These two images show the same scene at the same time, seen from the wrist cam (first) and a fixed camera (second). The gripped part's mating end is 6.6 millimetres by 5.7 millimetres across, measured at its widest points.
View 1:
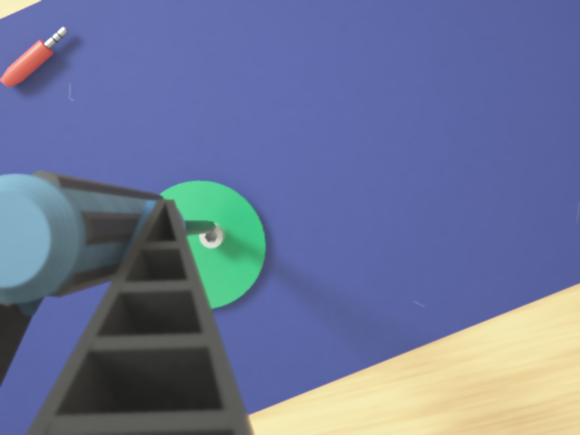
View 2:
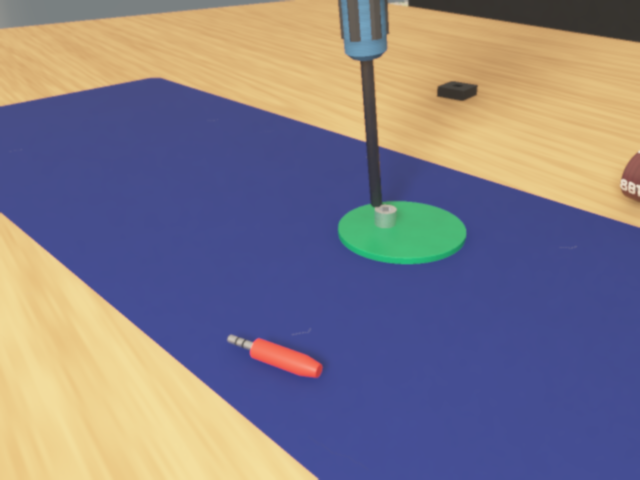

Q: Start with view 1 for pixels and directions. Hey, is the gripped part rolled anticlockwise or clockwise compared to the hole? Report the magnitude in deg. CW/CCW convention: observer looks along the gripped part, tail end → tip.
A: 1° clockwise

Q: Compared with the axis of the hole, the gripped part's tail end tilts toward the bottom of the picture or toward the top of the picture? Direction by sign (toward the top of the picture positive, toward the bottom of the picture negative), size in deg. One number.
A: 6

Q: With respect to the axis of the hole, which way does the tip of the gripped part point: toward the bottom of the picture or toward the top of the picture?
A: Down

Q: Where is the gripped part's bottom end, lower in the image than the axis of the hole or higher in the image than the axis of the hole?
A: Higher

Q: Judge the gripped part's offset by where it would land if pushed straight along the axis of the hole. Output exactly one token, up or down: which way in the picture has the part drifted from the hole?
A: up

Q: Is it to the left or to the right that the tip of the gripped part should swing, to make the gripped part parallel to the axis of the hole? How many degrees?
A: 1° left
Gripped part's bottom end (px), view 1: (210, 226)
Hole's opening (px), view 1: (211, 236)
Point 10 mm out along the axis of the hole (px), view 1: (207, 239)
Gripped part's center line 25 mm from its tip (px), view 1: (198, 227)
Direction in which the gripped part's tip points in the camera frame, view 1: [0.02, 0.01, 1.00]
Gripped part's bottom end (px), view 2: (376, 205)
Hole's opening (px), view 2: (385, 209)
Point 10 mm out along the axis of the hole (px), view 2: (386, 192)
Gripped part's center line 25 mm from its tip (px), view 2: (373, 164)
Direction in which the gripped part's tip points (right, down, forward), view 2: [0.10, 0.85, 0.51]
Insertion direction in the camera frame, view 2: [0.01, 0.88, 0.47]
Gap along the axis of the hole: 3 mm
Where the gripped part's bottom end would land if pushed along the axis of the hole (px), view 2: (376, 210)
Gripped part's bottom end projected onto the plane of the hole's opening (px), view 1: (211, 225)
